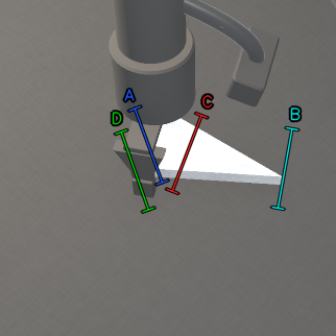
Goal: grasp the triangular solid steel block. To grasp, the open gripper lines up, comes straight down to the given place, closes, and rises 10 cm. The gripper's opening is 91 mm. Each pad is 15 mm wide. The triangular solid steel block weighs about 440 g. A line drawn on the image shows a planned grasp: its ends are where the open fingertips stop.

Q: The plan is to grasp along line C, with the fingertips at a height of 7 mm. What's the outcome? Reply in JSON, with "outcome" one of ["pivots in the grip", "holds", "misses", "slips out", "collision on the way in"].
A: {"outcome": "holds"}
